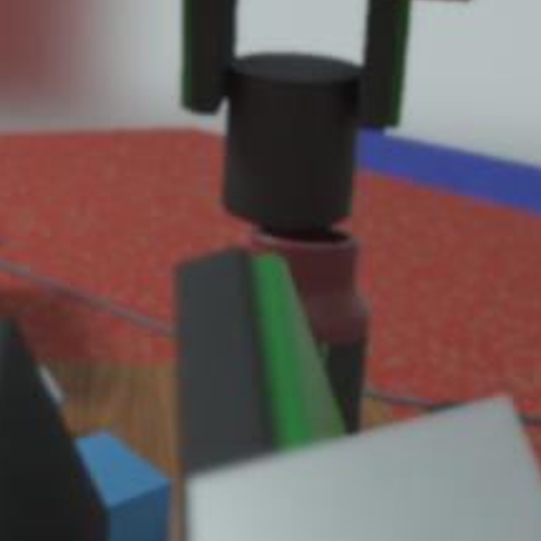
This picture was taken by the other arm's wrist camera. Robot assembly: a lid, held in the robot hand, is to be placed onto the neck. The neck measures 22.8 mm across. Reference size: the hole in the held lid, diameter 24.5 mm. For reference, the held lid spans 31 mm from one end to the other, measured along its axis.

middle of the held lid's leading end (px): [286, 207]
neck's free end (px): [304, 233]
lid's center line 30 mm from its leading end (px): [295, 70]
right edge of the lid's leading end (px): [352, 212]
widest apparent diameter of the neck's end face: 106 px
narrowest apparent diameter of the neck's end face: 23 px
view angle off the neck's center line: 78 deg
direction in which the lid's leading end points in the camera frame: [-0.03, 0.96, 0.28]
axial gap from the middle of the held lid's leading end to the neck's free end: 4 mm
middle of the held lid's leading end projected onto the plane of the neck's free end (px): [284, 224]

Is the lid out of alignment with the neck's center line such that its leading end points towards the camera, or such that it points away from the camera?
away

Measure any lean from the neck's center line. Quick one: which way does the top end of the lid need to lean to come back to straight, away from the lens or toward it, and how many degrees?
Away from the lens, 8°

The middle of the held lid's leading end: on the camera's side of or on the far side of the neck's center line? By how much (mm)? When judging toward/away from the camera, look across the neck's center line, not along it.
Unclear from this view: somewhere between 1 mm to the camera's side and 10 mm to the far side. I'd look again from closer, or from another side.
